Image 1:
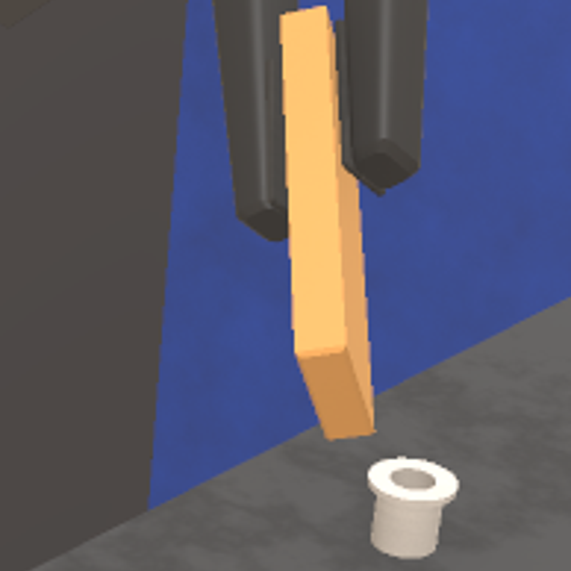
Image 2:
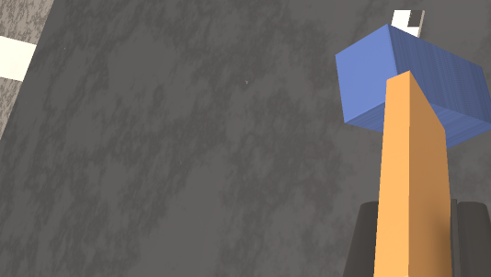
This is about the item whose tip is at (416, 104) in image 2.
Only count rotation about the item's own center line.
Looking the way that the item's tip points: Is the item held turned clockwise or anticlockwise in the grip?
anticlockwise

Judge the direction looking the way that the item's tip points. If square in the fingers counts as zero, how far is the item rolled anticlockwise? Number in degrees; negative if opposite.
26

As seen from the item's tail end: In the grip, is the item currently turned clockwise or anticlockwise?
anticlockwise

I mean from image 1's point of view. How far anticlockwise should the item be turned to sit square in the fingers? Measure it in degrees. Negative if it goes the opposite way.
26
